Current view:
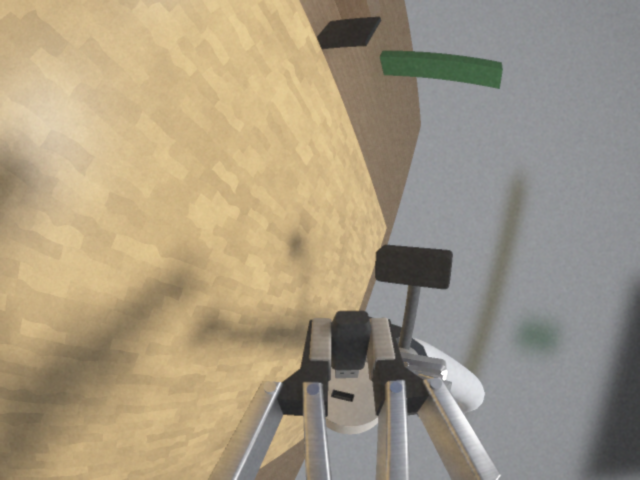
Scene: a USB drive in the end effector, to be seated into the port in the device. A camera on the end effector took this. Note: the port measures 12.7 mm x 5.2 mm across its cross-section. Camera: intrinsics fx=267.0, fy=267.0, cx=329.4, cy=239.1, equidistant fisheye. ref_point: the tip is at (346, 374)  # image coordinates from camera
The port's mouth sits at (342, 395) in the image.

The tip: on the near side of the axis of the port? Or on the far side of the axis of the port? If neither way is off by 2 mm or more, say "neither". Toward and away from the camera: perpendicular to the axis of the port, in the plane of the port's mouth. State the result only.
far side
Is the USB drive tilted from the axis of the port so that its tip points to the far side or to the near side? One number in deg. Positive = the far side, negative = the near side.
-1
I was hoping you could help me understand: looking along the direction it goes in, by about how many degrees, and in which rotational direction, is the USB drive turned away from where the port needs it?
16° counterclockwise
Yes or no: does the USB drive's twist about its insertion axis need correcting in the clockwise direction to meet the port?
Yes
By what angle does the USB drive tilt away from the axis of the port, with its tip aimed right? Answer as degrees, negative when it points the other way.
0
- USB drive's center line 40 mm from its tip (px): (351, 328)
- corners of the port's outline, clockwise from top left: (333, 389), (354, 394), (352, 402), (330, 397)
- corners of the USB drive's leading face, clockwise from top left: (335, 371), (357, 371), (358, 378), (335, 378)
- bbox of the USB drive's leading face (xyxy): [335, 371, 358, 378]
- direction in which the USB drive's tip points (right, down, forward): [0.00, 0.85, 0.52]
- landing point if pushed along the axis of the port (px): (345, 386)
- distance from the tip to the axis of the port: 6.4 mm
